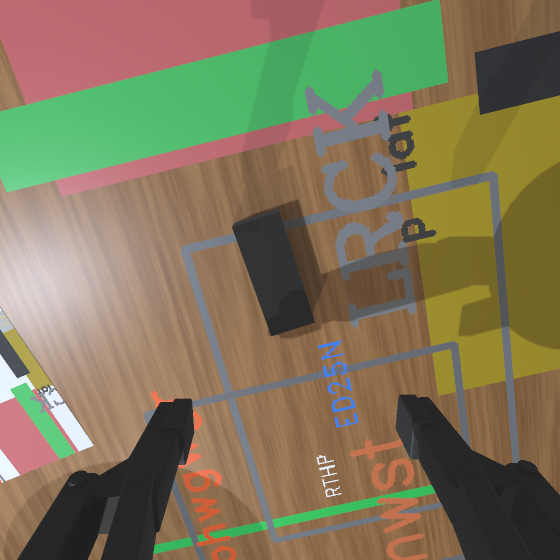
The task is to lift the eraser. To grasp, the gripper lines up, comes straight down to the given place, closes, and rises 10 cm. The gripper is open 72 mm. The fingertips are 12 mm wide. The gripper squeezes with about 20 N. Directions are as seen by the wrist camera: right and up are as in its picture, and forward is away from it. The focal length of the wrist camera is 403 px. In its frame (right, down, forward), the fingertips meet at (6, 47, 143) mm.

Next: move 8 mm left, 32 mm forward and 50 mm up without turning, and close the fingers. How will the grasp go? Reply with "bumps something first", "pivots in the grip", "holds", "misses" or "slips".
holds

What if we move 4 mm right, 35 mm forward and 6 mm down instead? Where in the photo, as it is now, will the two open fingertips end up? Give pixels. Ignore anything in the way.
(221, 403) and (383, 400)

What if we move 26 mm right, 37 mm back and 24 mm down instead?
(261, 558) and (533, 549)

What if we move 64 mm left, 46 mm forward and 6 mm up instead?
(77, 370) and (232, 368)

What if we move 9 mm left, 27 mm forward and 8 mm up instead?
(186, 374) and (357, 372)

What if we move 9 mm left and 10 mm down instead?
(167, 443) and (371, 438)
